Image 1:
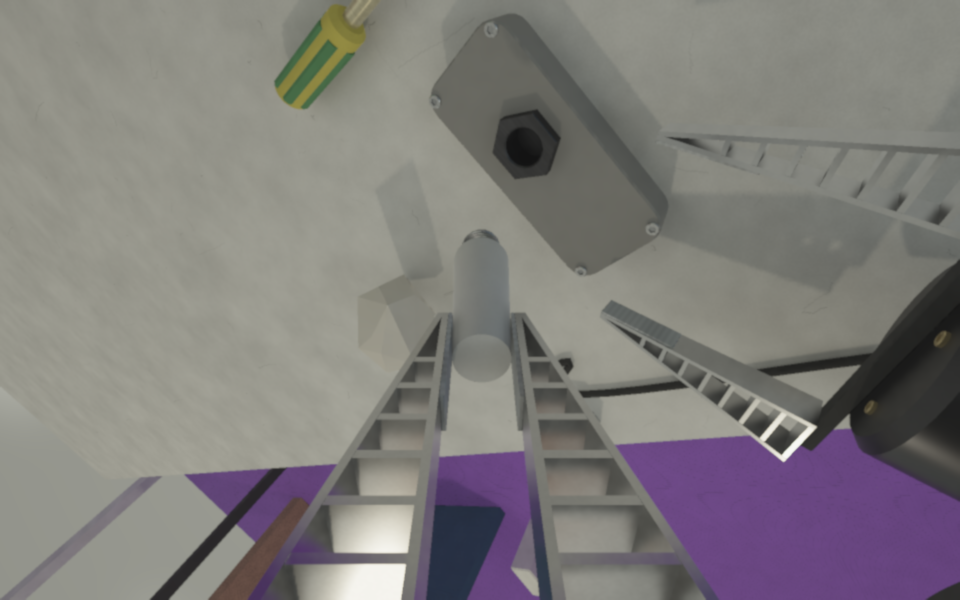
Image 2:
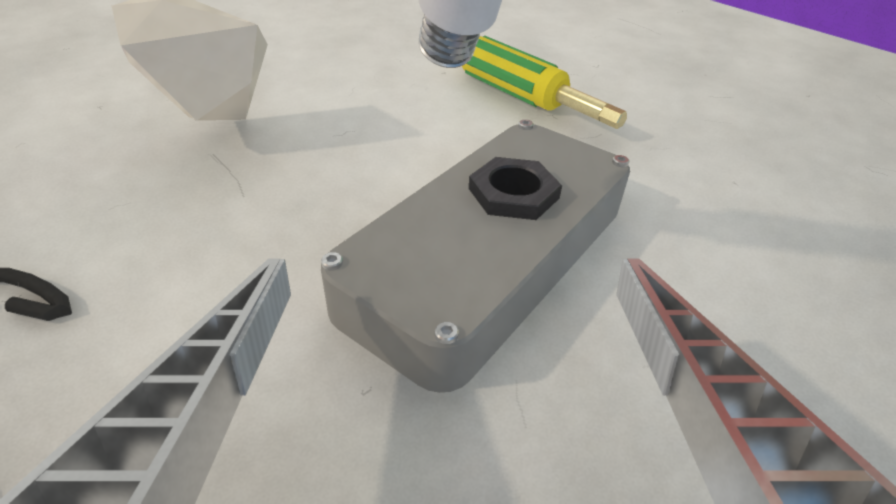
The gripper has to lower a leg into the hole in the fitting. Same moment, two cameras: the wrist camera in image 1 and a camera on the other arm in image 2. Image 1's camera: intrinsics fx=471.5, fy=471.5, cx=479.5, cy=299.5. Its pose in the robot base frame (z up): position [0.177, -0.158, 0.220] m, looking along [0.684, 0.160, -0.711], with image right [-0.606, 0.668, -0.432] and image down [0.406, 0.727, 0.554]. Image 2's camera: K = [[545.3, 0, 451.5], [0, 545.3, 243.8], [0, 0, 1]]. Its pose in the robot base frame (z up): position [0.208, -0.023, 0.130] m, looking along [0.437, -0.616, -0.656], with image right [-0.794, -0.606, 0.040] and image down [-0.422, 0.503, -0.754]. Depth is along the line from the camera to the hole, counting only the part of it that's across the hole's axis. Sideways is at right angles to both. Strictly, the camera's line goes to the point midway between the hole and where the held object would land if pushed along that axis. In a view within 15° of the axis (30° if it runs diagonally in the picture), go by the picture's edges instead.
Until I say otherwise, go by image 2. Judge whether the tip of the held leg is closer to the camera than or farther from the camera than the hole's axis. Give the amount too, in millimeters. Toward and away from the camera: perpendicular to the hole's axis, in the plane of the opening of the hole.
6 mm closer
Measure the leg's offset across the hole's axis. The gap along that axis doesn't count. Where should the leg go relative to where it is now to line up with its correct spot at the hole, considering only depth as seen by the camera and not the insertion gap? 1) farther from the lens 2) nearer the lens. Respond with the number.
1
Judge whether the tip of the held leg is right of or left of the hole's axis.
Left
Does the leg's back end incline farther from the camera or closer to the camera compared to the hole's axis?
Closer
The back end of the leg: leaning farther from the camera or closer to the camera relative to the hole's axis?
Closer
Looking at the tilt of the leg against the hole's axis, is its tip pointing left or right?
Left
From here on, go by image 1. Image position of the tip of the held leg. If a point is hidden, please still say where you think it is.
[481, 247]
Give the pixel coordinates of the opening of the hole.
[523, 148]
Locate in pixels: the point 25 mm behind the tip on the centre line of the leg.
[481, 274]
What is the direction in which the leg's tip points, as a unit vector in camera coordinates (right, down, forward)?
[0.00, -0.49, 0.87]
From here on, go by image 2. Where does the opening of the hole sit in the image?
[515, 179]
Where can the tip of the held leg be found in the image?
[445, 47]
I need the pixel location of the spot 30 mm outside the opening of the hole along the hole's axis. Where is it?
[527, 97]
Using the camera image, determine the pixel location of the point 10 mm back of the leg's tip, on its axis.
[453, 19]
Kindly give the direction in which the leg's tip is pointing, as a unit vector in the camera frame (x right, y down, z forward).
[-0.22, 0.40, 0.89]
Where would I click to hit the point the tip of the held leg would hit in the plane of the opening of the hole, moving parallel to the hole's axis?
[441, 182]
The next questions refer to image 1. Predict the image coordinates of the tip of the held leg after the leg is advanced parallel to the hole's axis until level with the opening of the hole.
[522, 201]
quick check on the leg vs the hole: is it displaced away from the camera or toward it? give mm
away from the camera, 19 mm
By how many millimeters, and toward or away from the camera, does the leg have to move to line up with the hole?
19 mm toward the camera.
